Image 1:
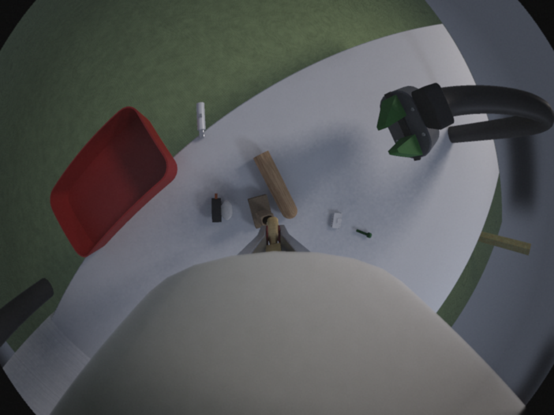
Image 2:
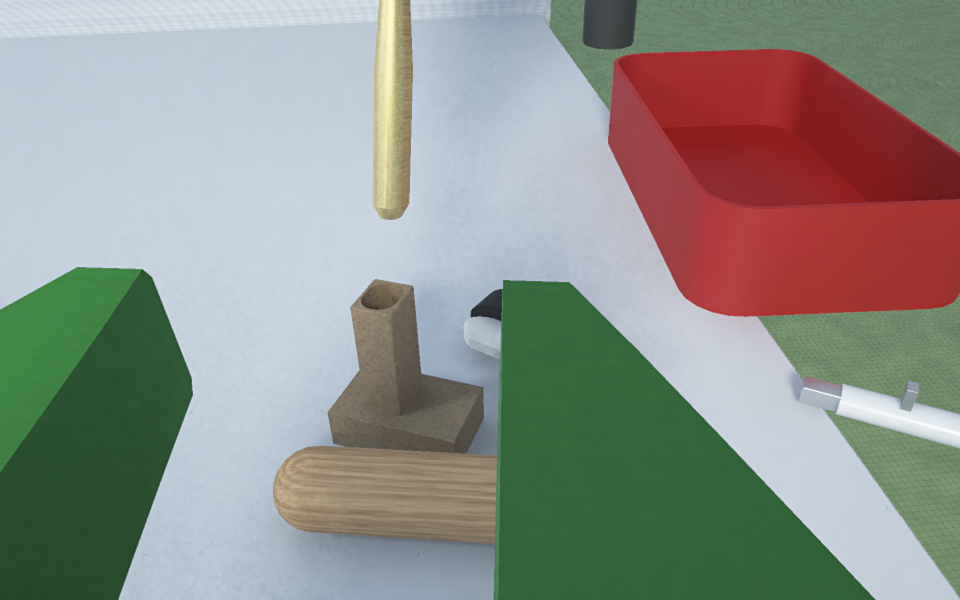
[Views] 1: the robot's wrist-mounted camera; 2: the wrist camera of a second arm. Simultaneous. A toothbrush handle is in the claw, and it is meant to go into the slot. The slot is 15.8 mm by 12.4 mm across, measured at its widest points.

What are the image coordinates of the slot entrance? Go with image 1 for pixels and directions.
(268, 220)

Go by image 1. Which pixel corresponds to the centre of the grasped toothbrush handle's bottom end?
(272, 220)

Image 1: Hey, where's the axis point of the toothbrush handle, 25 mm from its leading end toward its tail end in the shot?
(272, 225)

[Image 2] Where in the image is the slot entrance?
(382, 296)

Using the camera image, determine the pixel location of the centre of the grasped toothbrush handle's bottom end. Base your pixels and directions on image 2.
(390, 216)

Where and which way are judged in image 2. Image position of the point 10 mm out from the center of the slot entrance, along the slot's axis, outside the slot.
(379, 270)

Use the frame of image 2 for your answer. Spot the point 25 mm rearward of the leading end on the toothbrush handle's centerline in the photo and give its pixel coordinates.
(392, 132)

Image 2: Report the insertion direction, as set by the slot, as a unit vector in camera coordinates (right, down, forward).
[0.02, 0.83, 0.56]

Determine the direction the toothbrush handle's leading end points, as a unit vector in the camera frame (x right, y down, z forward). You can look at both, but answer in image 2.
[-0.07, 0.93, 0.36]

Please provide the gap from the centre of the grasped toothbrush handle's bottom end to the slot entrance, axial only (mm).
30

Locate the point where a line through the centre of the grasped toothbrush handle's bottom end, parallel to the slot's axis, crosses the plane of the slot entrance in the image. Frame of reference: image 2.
(399, 299)

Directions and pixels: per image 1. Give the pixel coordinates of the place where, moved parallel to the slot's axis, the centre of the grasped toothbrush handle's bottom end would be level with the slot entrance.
(267, 215)

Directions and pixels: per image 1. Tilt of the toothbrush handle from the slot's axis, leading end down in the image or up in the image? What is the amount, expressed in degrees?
2.8° up

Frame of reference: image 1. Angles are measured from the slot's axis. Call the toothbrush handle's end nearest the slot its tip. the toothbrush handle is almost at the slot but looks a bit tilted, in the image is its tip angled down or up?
its tip is angled up.

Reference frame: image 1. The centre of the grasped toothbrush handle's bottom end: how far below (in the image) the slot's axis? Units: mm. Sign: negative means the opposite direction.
-6

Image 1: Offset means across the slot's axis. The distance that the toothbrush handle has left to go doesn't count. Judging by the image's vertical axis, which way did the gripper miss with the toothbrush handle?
Up

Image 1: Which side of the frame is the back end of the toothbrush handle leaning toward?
Left

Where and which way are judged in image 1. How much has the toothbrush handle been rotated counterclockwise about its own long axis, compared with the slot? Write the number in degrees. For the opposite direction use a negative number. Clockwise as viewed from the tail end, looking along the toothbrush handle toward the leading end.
-1.9

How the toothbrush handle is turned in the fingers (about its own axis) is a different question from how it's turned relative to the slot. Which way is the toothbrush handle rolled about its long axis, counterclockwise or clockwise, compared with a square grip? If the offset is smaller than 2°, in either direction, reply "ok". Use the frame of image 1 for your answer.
Counterclockwise

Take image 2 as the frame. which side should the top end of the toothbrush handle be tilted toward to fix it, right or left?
left

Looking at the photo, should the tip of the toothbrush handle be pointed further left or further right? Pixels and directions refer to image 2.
It should be pointed further right.
